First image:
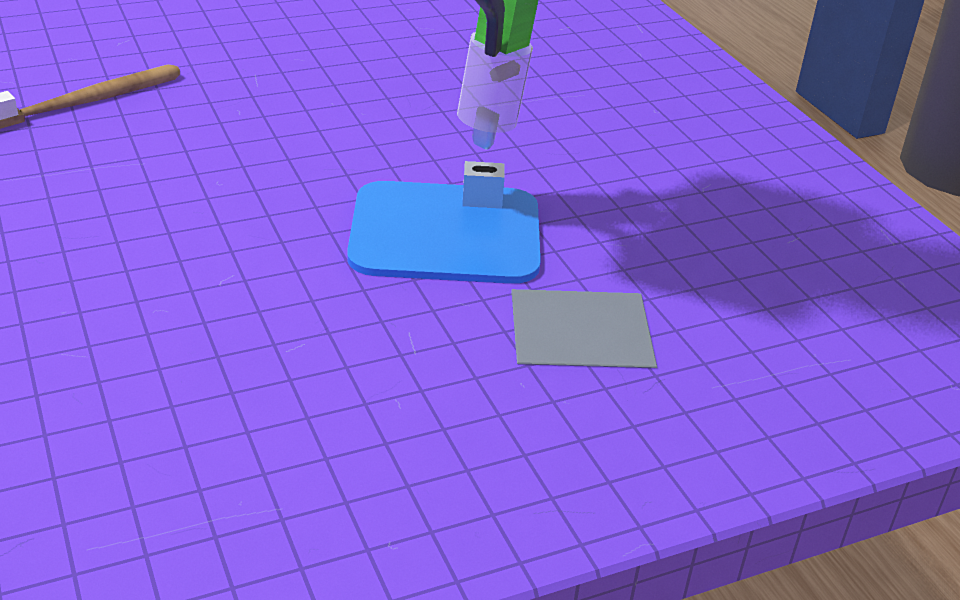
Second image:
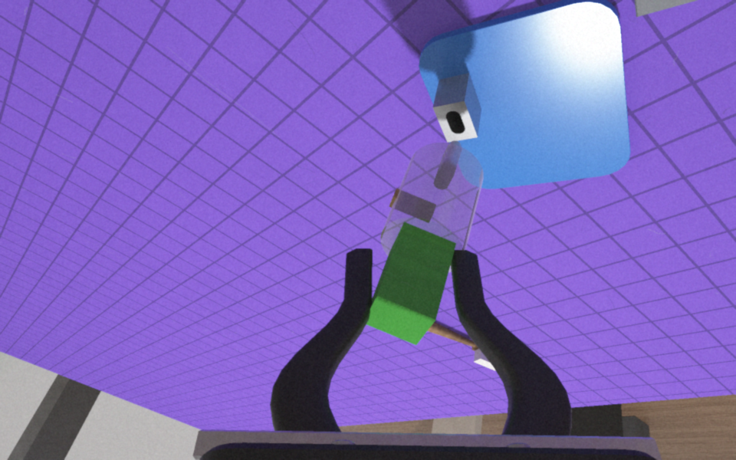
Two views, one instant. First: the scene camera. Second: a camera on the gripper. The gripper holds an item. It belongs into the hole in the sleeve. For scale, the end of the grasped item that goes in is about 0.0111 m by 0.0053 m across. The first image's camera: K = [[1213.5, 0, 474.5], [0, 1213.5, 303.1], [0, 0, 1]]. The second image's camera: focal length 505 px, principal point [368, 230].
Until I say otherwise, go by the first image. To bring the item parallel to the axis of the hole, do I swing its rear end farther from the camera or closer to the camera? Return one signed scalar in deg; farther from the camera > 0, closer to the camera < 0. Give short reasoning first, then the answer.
If it were straight, the item would be seen about 60° from end-on
It's seen about 63° from end-on
Its rear end leans 63 - 60 = 3° farther from the camera, so its tip points closer to the camera
=> -3
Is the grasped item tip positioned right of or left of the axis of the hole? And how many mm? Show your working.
Tip at [481, 145], hole at [484, 169]
Gap along the axis ≈ 12.2 mm
Pushed straight in, it lands at [480, 169]
Its miss has a component of 4.4 px left
Scale that way ≈ 2.24 px/mm
Offset = 4.4 / 2.24 = 2.0 mm
=> left, 2.0 mm
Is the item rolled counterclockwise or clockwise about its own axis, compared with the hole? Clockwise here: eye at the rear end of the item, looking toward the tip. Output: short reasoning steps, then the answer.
Across its tip, its midline runs from [474, 141] to [489, 149]
Matched to the hole, that would run from [472, 143] to [490, 146]
So it's rolled about 38° clockwise
=> clockwise
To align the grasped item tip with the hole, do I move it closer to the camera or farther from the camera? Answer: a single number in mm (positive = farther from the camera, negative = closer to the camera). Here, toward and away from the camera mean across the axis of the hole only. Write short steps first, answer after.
The first image: tip at [481, 145], hole at [484, 169]
The second image: tip at [453, 149], hole at [455, 122]
Let g be the gap along the axis, d the offset away from the first image's camera, and s the offset to the right in the first image
s ≈ -2.0 mm
In the first image it looks 10.4 mm out along the axis: 0.86 g + 0.51 d = 10.4
In the second image it looks 0.9 mm across the axis (right is positive): -0.92 d - 0.4 s = 0.9
Solving: g = 12.2 mm, d = -0.1 mm
=> 0.1
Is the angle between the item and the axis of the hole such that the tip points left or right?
left
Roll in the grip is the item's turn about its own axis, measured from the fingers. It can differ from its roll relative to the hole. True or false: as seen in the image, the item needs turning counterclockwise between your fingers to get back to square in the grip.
True
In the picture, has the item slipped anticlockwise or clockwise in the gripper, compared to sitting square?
clockwise
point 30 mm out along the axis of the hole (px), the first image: [488, 109]
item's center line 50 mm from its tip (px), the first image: [502, 39]
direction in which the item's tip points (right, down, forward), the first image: [-0.17, 0.81, 0.56]
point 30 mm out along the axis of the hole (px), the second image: [444, 181]
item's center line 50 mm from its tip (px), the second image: [420, 251]
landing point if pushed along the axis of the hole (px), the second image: [457, 126]
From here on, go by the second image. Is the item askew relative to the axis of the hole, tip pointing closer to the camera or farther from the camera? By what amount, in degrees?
farther, 5°
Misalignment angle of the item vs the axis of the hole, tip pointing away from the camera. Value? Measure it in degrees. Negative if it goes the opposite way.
5
